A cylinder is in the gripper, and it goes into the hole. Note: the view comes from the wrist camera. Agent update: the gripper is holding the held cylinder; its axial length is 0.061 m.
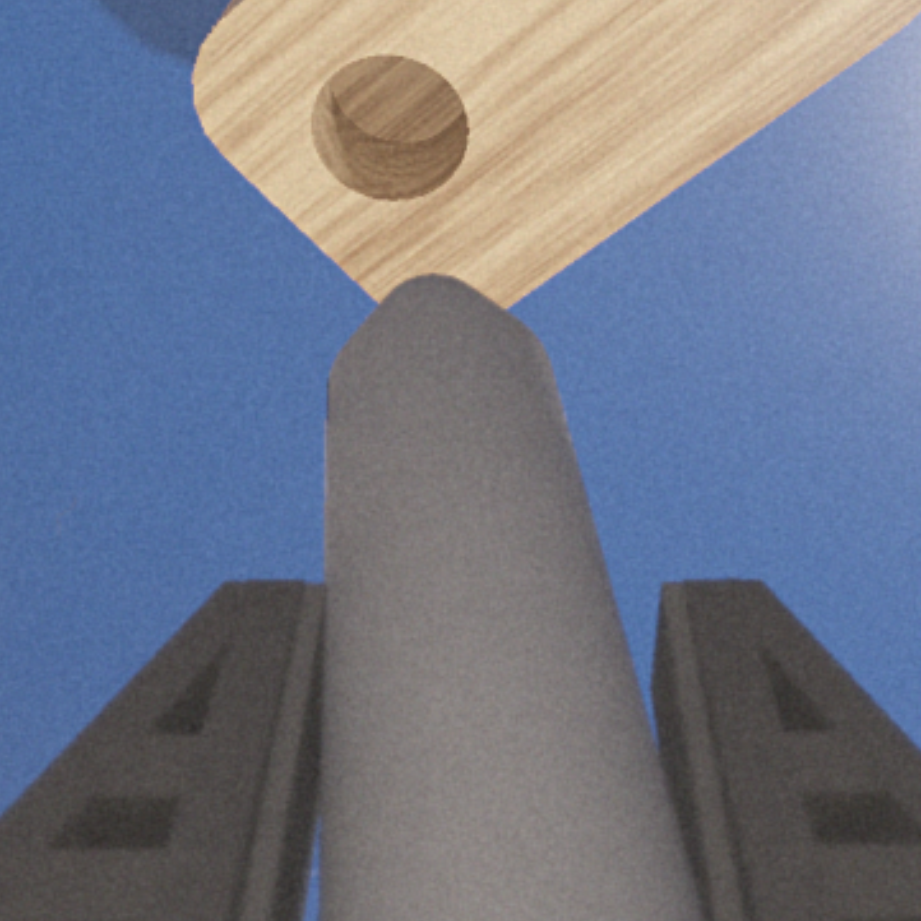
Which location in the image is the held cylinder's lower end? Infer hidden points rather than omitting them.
(432,321)

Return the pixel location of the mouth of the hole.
(390,130)

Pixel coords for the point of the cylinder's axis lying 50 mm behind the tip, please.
(502,870)

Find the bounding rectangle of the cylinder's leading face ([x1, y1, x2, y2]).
[377, 273, 486, 366]

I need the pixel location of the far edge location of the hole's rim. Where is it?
(380,200)

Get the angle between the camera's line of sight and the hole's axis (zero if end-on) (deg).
24 degrees

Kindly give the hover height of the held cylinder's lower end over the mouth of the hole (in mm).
41.6 mm

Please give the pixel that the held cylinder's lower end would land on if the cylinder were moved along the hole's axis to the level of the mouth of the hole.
(450,127)

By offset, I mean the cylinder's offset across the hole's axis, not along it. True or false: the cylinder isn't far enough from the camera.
True

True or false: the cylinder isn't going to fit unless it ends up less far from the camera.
False

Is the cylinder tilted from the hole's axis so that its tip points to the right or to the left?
Left

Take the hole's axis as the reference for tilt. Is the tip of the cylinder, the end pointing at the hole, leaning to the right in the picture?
No
